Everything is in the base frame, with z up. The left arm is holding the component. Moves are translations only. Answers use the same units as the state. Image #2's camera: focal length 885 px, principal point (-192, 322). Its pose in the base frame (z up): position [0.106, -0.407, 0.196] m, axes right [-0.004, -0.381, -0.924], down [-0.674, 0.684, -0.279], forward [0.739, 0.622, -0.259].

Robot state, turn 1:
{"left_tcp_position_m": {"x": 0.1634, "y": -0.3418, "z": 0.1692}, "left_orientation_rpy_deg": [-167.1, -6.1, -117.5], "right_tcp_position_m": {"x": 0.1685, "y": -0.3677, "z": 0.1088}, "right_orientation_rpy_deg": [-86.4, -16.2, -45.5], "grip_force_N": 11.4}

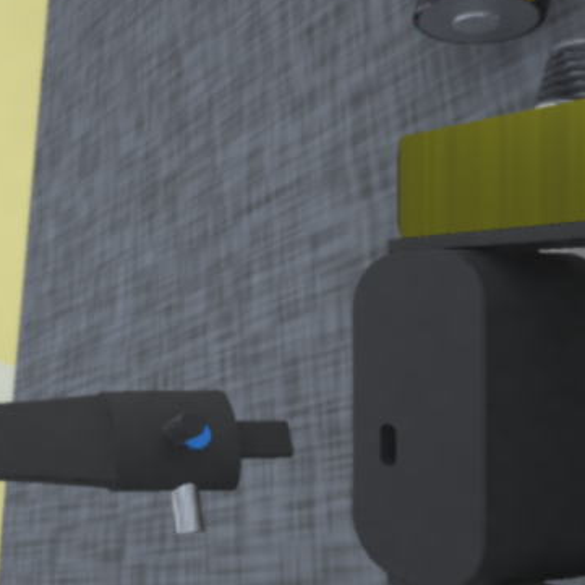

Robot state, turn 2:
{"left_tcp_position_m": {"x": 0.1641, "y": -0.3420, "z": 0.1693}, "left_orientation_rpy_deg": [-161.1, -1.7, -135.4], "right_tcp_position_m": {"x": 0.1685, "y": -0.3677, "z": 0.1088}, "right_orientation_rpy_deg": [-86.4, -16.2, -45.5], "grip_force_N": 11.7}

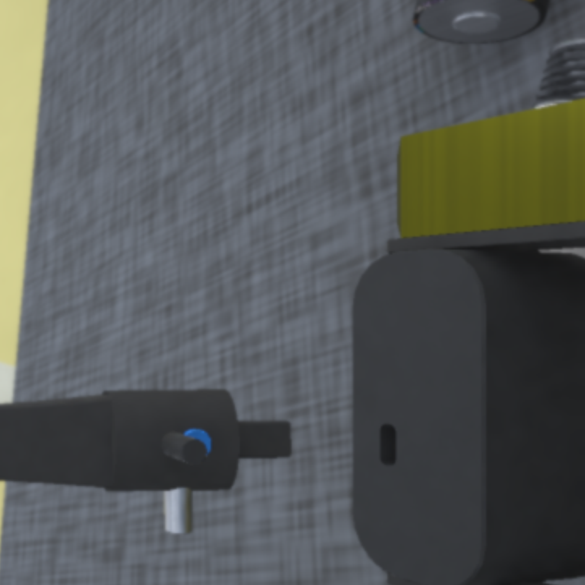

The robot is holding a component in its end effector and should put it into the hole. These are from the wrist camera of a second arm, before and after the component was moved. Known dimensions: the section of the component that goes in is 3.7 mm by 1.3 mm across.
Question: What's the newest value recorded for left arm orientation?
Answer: [-161.1, -1.7, -135.4]
